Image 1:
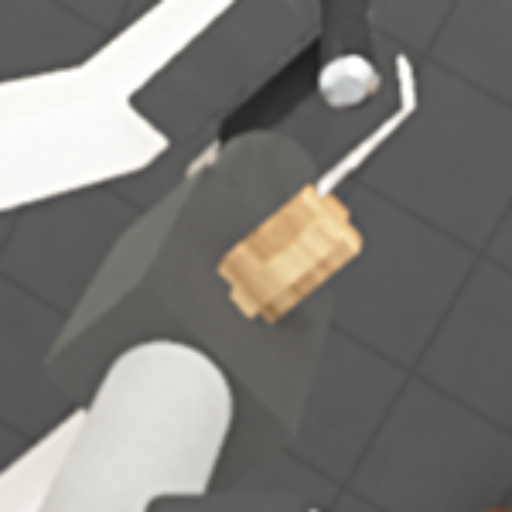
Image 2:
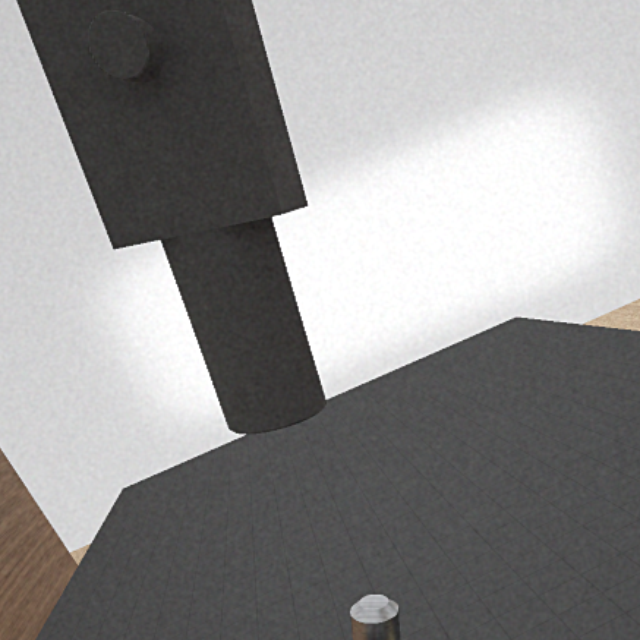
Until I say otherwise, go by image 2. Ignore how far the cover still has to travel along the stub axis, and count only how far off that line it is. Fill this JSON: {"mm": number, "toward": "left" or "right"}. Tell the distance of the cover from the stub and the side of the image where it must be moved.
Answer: {"mm": 8.1, "toward": "right"}
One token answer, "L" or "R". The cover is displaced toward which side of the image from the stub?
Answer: L
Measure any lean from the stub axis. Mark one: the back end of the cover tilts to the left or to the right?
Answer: left
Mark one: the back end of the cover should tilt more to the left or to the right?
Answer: right
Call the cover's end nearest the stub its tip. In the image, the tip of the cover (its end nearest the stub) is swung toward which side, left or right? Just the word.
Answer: right
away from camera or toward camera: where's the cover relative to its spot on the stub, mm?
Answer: toward camera, 2.3 mm
